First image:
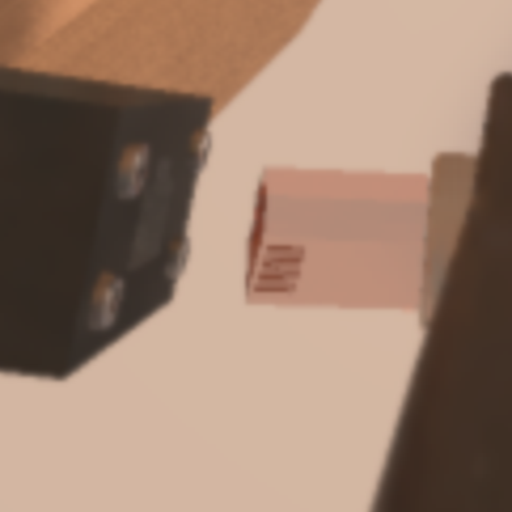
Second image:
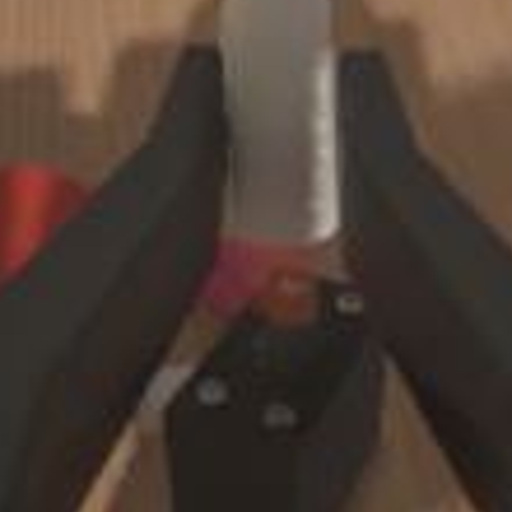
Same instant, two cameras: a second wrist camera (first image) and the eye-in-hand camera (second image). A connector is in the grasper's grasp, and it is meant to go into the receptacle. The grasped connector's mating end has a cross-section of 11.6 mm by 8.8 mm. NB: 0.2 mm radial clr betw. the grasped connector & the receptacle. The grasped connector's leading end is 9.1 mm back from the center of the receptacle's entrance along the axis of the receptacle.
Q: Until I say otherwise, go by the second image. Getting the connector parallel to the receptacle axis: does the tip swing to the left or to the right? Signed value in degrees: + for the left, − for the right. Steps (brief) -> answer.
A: Tip at (293, 301)
30 mm back along its center line: (281, 119)
If it were straight, that would be at (296, 126)
The difference has a component of 15.7 px to the left
At about 7.62 px/mm, that's 15.7 / 7.62 = 2.1 mm
Its back end leans asin(2.1 / 30) = 4° that way, so its tip points to the right
=> 4
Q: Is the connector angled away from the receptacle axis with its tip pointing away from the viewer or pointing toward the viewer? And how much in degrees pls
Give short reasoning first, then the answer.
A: If it were straight, the connector would be seen about 50° from end-on
It's seen about 54° from end-on
Its back end leans 54 - 50 = 4° away from the viewer, so its tip points toward the viewer
=> toward, 4 deg
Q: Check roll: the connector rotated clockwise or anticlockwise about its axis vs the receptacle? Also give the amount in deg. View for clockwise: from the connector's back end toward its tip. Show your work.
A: Across its tip, its midline runs from (262, 302) to (323, 300)
Matched to the receptacle, that would run from (265, 294) to (321, 307)
So it's rolled about 24° anticlockwise
=> anticlockwise, 24 deg
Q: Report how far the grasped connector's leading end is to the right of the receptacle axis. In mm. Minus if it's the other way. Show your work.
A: Tip at (293, 301), receptacle at (292, 347)
Gap along the axis ≈ 9.1 mm
Pushed straight in, it lands at (292, 346)
Its miss has a component of 0.5 px to the left
Scale that way ≈ 6.74 px/mm
Offset = 0.5 / 6.74 = 0.1 mm
=> -0.1
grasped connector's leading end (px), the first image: (256, 235)
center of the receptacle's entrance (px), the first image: (152, 222)
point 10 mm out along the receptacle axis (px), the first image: (266, 238)
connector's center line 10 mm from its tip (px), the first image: (370, 240)
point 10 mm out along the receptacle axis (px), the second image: (293, 297)
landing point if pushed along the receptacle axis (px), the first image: (153, 221)
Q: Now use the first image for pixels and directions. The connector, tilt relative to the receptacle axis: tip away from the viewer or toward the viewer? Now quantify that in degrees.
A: toward, 1 deg
